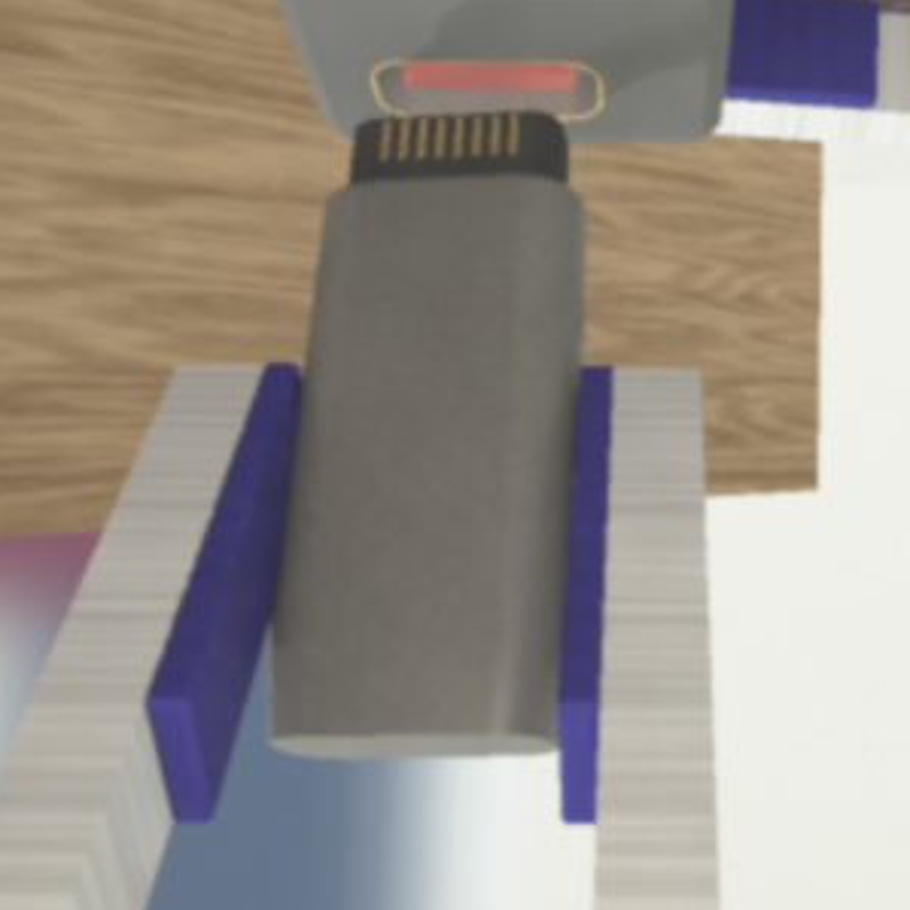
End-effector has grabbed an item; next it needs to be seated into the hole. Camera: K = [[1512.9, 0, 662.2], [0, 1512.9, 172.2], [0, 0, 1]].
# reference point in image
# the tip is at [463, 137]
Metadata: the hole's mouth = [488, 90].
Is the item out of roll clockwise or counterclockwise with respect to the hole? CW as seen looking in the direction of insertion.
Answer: Counterclockwise

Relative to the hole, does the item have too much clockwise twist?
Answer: No.

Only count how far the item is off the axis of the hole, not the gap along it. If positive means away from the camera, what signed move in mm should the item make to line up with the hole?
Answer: -2.7 mm

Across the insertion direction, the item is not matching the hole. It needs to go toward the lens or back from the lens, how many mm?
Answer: Toward the lens, 2.7 mm.

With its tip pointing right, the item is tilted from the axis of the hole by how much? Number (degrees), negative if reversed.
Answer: +0.3

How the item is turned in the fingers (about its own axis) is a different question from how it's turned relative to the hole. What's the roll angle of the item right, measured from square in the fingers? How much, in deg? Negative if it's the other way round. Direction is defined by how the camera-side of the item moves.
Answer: -7.0

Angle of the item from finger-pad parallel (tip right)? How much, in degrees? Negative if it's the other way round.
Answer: 0.0

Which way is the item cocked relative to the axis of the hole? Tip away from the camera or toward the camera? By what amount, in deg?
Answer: 2.5° away

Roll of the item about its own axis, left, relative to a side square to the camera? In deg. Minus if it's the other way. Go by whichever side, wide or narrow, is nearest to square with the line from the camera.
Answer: +15.1

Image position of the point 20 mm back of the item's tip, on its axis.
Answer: [444, 369]

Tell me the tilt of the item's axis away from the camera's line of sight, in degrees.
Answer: 60.1

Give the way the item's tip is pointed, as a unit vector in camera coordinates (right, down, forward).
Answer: [0.00, -0.88, 0.48]

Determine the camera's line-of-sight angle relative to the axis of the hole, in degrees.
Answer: 60.7

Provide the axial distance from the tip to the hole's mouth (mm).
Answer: 3.0

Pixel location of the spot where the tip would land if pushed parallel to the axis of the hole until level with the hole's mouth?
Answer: [465, 105]

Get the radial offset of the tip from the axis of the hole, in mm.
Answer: 3.2
